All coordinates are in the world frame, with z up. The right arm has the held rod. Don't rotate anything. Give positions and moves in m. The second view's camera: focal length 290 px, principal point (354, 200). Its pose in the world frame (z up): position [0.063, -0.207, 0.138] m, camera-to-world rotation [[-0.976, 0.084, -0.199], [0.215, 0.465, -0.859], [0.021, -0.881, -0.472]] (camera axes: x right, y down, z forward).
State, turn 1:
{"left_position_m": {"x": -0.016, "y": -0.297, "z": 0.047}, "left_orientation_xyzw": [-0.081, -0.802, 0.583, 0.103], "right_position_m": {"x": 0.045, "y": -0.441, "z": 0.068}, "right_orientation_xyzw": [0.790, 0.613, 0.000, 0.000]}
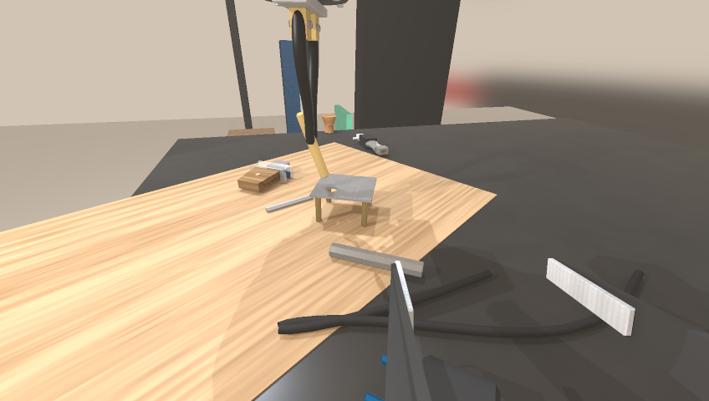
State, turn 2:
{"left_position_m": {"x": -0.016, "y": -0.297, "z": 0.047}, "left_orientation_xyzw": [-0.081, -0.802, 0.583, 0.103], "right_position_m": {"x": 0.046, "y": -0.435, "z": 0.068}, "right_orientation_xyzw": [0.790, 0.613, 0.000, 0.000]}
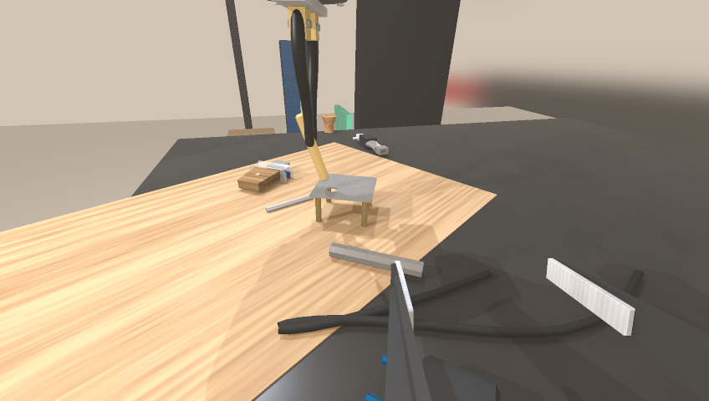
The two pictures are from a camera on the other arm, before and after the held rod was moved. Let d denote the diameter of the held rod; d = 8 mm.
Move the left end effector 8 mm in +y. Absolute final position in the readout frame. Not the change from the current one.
{"x": -0.016, "y": -0.289, "z": 0.047}
